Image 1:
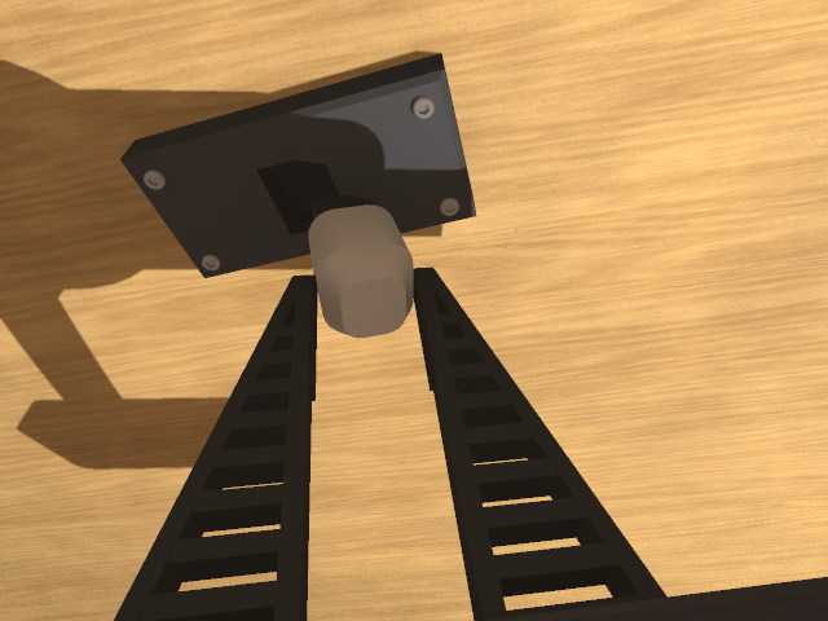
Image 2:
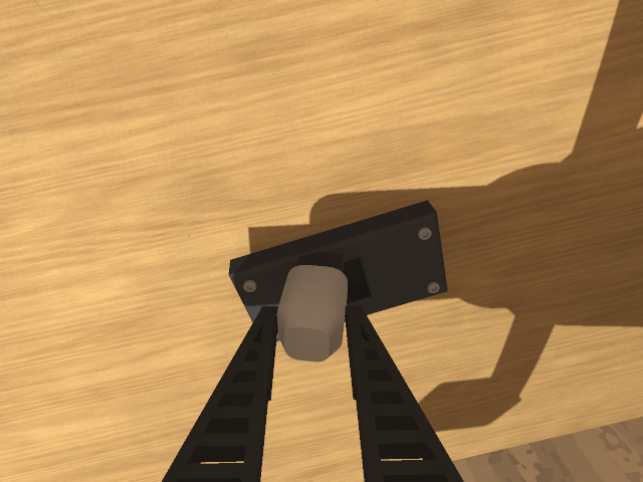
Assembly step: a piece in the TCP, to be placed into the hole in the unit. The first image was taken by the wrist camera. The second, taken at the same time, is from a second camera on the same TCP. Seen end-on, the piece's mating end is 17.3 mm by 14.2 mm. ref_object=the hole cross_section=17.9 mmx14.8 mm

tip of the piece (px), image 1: (346, 229)
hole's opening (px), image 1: (305, 196)
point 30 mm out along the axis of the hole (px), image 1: (283, 284)
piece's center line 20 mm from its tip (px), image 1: (363, 277)
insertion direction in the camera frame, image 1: [-0.02, -0.69, 0.72]
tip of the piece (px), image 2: (321, 272)
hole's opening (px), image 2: (346, 283)
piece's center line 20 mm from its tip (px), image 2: (312, 316)
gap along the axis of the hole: 0.0024 m
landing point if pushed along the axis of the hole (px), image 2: (320, 268)
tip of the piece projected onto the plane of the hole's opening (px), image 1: (347, 223)
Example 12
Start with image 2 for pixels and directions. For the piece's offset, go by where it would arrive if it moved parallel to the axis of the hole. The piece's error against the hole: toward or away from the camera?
Toward
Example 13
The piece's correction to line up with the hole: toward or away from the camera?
Away
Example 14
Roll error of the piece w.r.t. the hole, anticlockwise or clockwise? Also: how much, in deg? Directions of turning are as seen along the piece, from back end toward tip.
16° clockwise
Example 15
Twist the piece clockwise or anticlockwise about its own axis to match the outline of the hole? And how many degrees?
16° anticlockwise
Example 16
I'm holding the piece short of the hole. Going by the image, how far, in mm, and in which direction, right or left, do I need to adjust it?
7.2 mm, right
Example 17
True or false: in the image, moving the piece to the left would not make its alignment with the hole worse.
False
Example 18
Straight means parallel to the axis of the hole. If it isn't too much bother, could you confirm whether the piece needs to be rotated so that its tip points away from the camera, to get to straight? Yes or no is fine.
Yes
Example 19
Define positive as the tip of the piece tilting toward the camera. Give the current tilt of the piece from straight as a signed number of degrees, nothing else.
2
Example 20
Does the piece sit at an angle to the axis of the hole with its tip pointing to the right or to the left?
right
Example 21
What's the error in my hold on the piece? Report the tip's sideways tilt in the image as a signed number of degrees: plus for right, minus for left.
15°
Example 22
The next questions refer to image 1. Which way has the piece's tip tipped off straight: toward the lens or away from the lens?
Away from the lens, by 8°.
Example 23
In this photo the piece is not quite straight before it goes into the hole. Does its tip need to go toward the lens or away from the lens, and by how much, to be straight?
Toward the lens, 8°
